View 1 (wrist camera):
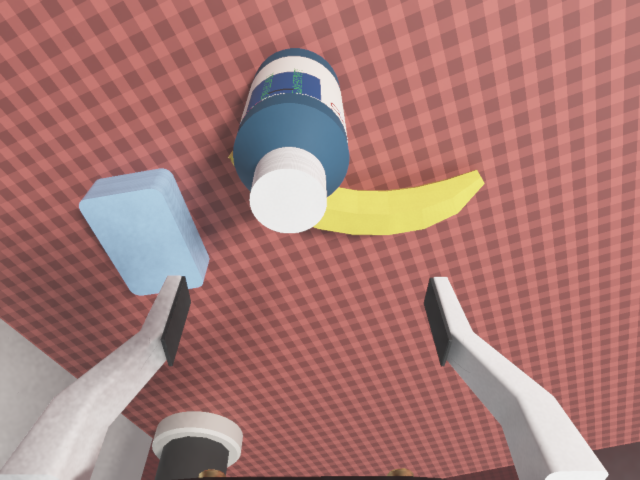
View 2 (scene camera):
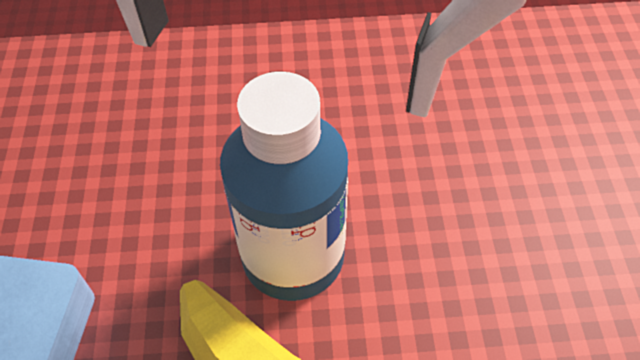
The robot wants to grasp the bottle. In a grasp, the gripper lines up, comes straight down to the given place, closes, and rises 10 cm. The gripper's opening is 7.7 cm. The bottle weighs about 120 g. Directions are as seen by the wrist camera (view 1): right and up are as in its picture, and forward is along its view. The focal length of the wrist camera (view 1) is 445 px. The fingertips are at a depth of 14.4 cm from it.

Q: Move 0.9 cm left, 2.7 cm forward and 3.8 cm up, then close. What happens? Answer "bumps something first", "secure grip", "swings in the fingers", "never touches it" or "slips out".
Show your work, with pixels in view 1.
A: Open fingertips: (186, 182) and (386, 184)
Their height above the table: 9.7 cm
Way in: clear.
The fingers overlap it by 1.3 cm from their tips.
Width at the pads: 2.7 cm
Once gripped, the pads press on it head-on.
Weight: about 120 g
Center of mass: (293, 129), 0.1 cm horizontally from the middle of where it's gripped
The pads can hold that.
Answer: secure grip

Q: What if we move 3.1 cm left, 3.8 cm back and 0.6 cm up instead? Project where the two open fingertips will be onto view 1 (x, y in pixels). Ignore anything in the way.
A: (10, 282) and (336, 284)

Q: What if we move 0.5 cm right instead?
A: (204, 289) and (441, 290)

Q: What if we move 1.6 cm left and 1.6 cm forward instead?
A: (157, 283) and (371, 285)

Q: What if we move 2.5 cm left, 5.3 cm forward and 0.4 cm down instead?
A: (167, 284) and (341, 284)

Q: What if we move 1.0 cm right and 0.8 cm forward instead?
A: (225, 286) and (449, 287)

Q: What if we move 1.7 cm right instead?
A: (241, 289) and (478, 290)
